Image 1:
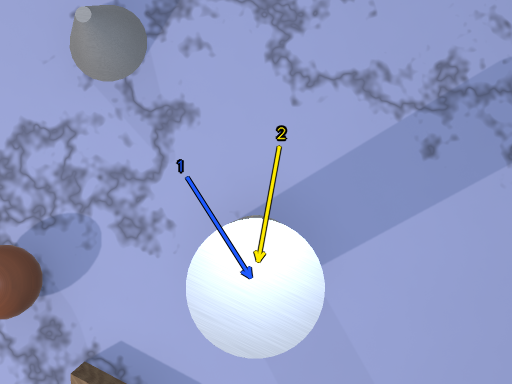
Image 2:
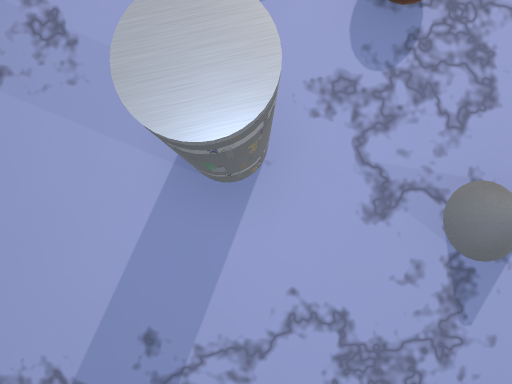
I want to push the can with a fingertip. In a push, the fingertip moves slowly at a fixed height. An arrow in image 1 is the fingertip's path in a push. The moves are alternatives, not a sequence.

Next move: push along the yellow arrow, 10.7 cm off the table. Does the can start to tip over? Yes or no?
Yes

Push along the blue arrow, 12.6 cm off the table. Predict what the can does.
It starts to tip over.
